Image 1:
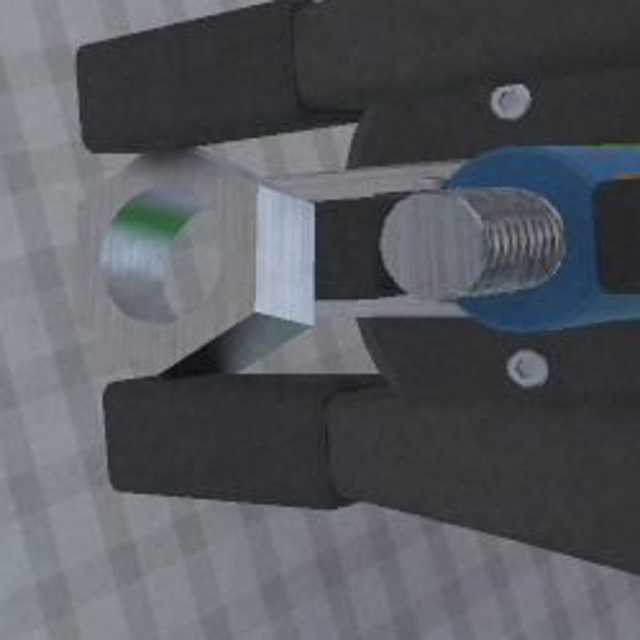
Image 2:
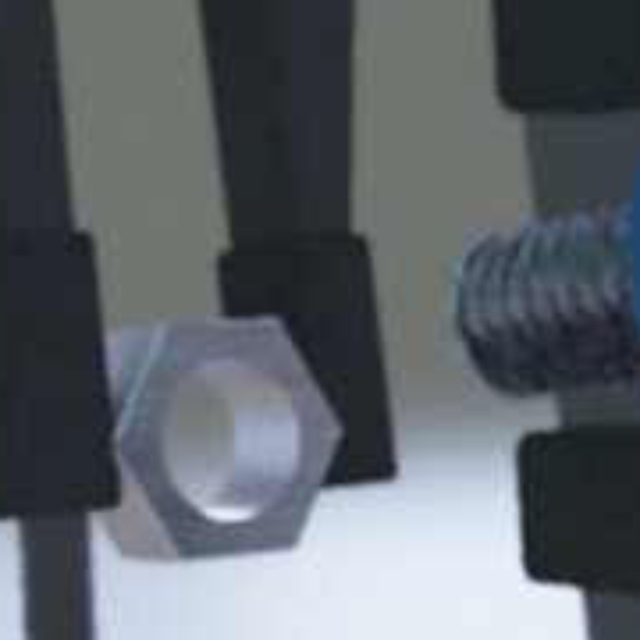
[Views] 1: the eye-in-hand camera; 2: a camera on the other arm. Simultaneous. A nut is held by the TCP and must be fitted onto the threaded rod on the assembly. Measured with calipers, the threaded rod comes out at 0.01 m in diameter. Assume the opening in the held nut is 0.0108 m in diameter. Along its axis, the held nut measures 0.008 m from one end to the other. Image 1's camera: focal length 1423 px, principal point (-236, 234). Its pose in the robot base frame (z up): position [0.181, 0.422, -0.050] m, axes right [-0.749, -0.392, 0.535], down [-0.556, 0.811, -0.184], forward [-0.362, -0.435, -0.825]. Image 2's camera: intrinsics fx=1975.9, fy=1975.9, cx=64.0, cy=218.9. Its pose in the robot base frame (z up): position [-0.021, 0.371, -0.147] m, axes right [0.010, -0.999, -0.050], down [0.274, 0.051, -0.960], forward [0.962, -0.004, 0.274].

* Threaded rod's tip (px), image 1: (430, 245)
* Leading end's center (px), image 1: (221, 270)
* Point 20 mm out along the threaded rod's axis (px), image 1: (300, 255)
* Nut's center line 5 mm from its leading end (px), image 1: (186, 261)
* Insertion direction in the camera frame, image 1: [0.80, -0.03, 0.60]
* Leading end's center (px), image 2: (231, 438)
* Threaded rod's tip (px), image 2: (500, 318)
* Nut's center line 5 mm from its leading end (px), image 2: (195, 439)
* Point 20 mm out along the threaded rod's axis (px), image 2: (270, 362)
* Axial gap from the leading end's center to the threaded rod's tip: 23.8 mm
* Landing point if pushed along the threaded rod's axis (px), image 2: (502, 398)
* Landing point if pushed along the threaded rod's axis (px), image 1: (380, 258)

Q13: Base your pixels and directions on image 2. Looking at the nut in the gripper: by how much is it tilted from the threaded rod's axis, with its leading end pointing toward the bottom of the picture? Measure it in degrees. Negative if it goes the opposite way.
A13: 3

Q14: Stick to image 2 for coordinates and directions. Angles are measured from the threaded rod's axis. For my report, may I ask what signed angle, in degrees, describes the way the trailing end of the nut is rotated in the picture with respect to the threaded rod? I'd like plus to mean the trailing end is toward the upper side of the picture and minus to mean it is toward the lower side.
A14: +3°

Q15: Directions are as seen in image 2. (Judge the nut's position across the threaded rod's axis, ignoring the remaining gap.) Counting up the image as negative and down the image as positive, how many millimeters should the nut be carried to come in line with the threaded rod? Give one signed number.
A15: -4.6 mm

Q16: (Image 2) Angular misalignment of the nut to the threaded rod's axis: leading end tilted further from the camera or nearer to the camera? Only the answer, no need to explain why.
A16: Nearer

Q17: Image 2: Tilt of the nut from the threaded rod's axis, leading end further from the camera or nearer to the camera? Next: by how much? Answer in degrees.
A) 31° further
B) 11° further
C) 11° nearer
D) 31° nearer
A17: C

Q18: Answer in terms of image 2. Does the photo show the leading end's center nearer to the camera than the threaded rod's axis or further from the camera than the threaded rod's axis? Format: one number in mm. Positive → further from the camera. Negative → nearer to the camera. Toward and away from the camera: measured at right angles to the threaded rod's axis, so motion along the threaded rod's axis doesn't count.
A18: -1.2

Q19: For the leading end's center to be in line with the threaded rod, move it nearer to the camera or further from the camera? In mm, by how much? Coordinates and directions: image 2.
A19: Further, 1.2 mm

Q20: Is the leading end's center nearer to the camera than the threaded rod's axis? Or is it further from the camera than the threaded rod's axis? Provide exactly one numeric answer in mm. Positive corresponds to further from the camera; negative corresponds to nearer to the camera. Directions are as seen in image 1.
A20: 4.7

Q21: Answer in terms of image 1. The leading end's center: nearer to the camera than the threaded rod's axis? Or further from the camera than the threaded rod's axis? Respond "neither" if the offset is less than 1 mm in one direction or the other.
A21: Further

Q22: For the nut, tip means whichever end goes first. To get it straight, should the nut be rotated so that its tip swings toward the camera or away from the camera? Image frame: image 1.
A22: Toward the camera

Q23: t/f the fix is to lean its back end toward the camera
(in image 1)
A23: false
